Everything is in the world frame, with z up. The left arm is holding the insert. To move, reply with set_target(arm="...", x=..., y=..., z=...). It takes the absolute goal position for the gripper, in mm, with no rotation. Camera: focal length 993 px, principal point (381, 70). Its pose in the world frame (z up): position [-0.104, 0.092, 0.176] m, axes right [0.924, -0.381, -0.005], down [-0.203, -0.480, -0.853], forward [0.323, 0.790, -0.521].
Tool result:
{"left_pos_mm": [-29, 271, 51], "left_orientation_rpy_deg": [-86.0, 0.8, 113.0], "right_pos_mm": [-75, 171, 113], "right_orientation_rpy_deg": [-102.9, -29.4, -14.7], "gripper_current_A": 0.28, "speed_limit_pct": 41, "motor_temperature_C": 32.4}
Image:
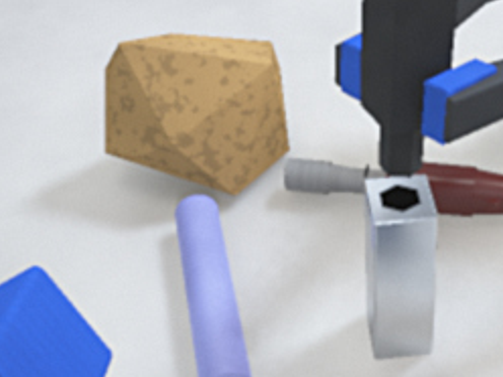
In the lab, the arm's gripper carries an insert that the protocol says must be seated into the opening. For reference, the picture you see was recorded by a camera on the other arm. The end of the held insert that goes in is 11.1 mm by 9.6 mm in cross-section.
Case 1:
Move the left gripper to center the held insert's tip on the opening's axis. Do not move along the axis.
set_target(arm="left", x=-29, y=271, z=51)
